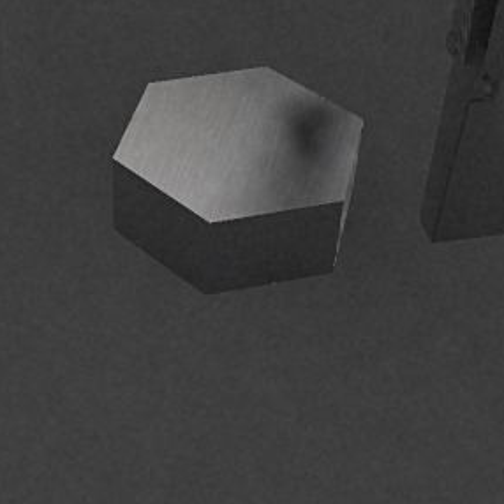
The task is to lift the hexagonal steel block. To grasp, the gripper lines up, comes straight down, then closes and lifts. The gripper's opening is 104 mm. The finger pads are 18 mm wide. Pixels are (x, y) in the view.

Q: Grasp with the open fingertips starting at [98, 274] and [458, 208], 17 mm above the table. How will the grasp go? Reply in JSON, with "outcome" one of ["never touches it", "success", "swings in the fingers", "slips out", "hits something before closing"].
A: {"outcome": "slips out"}
